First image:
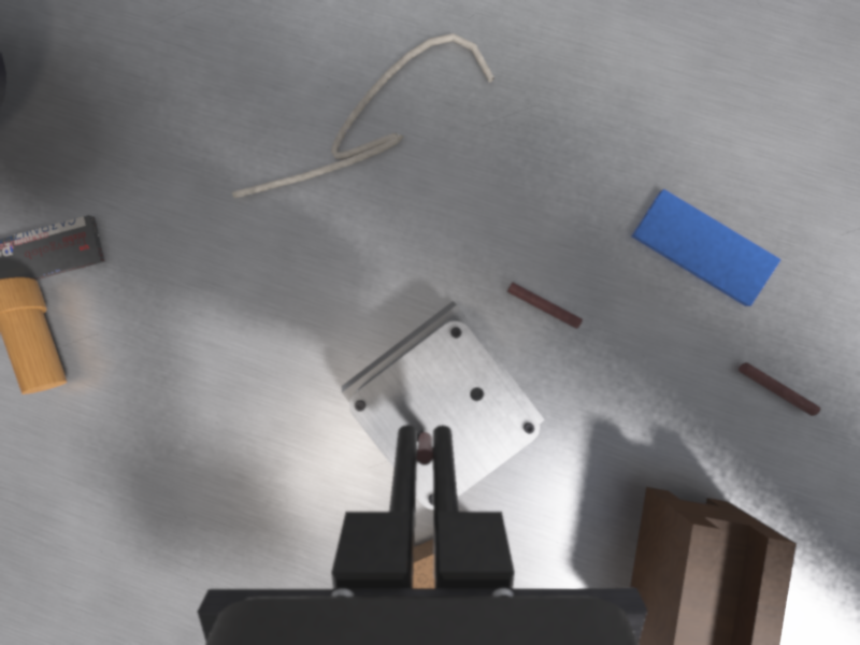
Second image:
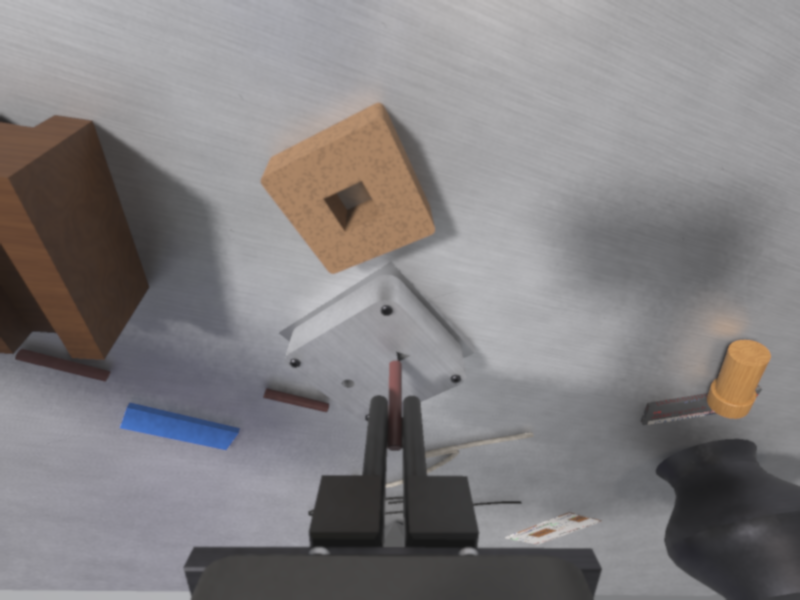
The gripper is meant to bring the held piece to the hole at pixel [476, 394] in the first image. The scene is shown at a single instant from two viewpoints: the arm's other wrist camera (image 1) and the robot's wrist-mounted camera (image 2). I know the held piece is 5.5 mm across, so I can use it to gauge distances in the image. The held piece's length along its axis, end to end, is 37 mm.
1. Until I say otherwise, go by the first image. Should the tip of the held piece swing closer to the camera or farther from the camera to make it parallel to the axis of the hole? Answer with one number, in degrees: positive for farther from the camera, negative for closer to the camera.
-9
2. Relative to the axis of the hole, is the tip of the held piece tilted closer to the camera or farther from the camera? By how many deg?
Farther, 9°
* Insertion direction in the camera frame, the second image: [0.00, -0.63, 0.77]
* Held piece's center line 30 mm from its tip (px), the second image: (395, 431)
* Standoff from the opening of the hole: 4 mm
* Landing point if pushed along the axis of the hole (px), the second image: (395, 357)
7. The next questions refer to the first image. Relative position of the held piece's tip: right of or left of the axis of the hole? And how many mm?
Left, 25 mm
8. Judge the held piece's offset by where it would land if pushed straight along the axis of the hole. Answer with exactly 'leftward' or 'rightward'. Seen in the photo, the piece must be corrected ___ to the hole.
rightward
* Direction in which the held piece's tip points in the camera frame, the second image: [0.00, -0.75, 0.66]
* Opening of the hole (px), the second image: (348, 383)
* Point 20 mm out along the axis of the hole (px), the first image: (483, 406)
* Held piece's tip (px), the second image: (395, 363)
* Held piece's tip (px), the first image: (425, 438)
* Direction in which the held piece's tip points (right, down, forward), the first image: [0.00, 0.11, 0.99]
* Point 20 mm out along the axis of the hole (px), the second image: (343, 421)
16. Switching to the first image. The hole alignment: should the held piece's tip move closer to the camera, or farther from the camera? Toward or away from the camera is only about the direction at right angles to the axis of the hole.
Closer
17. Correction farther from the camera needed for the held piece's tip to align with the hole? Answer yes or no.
No
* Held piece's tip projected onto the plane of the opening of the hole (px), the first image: (425, 436)
